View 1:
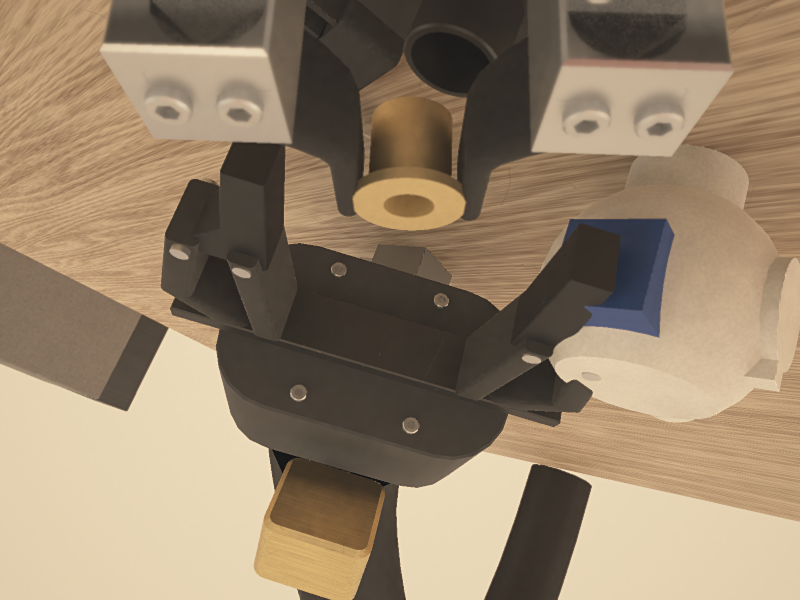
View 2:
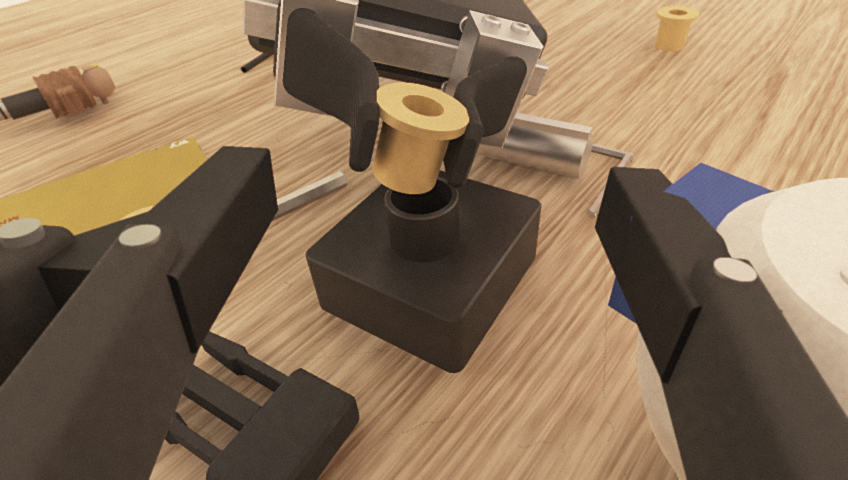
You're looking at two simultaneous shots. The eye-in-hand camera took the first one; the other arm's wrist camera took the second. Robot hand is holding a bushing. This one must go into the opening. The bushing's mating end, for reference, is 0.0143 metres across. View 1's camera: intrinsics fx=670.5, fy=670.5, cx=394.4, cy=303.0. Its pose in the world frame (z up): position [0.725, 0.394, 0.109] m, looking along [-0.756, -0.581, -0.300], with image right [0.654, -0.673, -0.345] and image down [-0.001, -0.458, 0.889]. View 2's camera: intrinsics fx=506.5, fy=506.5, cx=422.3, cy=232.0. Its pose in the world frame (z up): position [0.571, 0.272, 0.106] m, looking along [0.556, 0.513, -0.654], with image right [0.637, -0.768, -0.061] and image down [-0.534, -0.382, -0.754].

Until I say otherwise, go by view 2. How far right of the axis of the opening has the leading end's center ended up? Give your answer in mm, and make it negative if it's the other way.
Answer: -3
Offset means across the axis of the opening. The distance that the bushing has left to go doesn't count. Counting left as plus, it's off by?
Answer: 3 mm
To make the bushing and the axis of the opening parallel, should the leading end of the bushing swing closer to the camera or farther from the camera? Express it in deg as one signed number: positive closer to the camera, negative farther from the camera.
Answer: 0
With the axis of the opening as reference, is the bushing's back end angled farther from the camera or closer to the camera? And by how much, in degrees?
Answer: 0°
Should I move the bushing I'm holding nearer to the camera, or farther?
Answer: I should move it farther.
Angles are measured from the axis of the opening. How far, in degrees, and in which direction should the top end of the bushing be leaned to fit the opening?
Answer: 18° to the left
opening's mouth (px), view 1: [451, 64]
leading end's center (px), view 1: [412, 121]
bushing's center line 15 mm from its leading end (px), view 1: [409, 197]
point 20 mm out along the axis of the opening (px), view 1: [412, 159]
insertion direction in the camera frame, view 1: [0.35, -0.89, 0.30]
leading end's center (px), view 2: [404, 174]
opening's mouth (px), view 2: [421, 195]
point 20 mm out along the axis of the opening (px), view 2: [415, 120]
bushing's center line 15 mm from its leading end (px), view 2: [421, 113]
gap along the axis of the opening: 10 mm
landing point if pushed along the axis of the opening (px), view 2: [407, 209]
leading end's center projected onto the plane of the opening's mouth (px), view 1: [430, 77]
